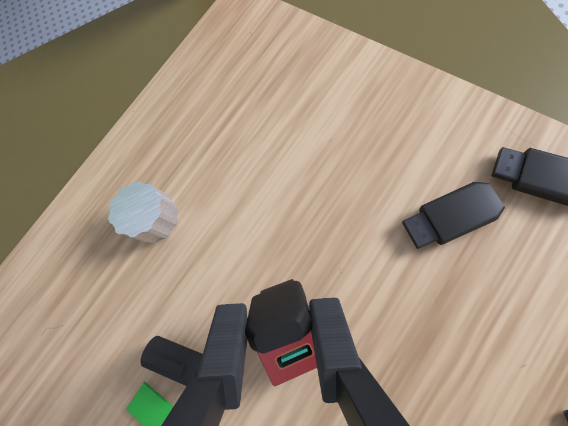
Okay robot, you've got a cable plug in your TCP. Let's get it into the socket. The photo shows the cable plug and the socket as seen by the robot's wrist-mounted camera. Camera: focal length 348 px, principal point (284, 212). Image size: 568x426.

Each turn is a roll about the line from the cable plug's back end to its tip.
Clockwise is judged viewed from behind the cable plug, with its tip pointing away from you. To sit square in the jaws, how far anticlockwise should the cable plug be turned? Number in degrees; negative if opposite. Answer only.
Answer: -18
